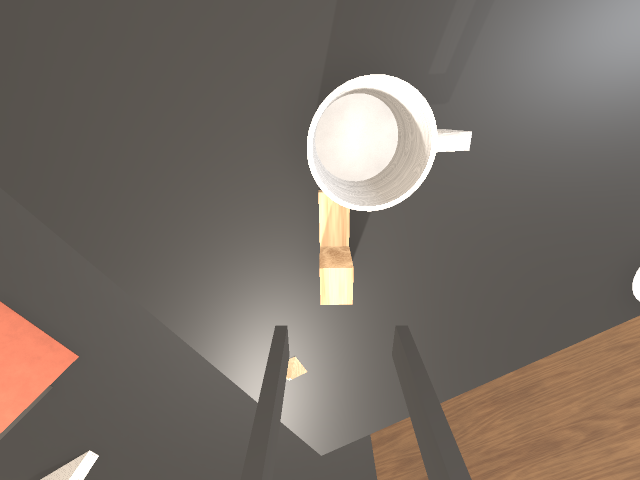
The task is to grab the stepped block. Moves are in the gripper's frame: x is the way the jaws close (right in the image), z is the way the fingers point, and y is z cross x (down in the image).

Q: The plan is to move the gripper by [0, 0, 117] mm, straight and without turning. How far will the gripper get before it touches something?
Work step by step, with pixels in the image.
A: Path of the gripper's tip: [340, 339] to [333, 250]
Height above the table: 150 mm to 33 mm
Nothing is in the way.
Answer: All the way

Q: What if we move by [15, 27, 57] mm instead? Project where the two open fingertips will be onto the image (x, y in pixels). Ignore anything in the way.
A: [317, 314] and [392, 313]

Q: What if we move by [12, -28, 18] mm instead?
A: [309, 279] and [410, 279]

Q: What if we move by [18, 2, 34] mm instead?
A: [321, 304] and [407, 304]

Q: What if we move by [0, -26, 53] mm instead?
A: [295, 256] and [378, 255]
